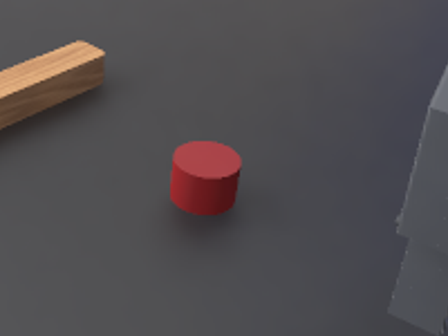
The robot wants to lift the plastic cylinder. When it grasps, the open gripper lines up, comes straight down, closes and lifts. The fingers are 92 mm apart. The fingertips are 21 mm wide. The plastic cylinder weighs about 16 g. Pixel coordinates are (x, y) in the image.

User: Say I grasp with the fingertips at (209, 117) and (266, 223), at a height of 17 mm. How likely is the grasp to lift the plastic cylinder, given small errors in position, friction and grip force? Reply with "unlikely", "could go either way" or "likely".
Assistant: likely
